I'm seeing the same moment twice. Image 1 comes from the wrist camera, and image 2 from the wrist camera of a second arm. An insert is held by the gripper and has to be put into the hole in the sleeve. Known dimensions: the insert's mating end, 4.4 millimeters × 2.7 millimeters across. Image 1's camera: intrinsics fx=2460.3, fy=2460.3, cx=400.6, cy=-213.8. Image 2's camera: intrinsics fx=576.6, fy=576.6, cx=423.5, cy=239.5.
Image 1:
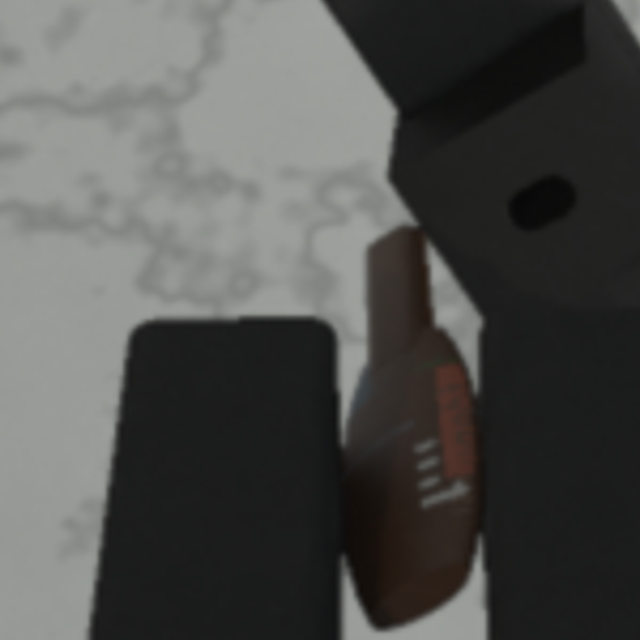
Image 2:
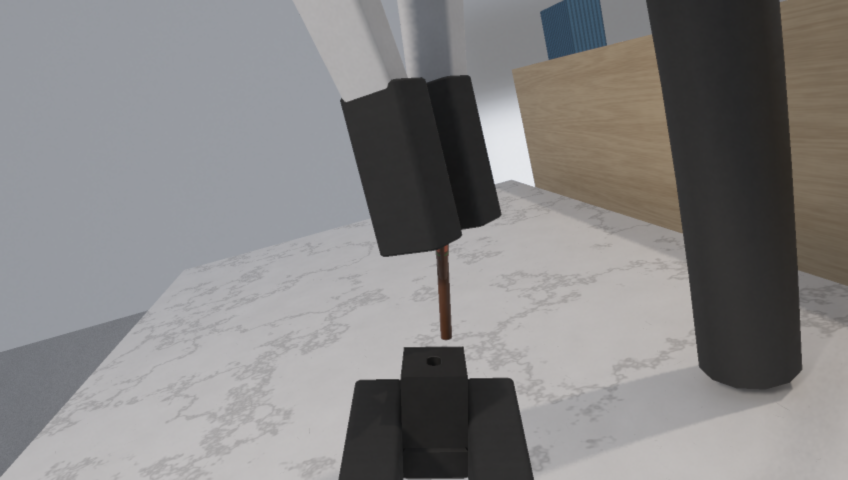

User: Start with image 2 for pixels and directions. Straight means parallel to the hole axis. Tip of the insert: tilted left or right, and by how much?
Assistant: Right by 2.1°
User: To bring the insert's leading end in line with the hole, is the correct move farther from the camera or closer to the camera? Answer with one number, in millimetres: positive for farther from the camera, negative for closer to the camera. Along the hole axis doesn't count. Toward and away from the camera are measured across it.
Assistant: -9
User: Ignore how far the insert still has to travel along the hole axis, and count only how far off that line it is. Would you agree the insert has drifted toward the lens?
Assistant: No
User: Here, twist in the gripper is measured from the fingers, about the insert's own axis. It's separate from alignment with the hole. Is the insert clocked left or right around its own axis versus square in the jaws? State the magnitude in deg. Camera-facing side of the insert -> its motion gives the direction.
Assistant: 31.3° right
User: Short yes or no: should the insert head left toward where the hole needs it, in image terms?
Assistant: Yes
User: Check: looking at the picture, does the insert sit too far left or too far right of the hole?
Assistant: Too far right
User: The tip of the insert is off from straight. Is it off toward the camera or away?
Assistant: away
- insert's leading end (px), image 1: [395, 249]
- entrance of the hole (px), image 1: [541, 204]
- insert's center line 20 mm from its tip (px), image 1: [405, 394]
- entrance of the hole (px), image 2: [433, 360]
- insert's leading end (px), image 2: [446, 336]
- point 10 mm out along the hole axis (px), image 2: [433, 316]
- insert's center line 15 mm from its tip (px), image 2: [443, 274]
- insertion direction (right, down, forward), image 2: [0.02, 0.98, 0.22]
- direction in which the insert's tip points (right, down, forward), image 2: [0.06, 0.95, 0.29]
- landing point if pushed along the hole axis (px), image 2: [446, 343]
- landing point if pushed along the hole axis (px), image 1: [397, 237]
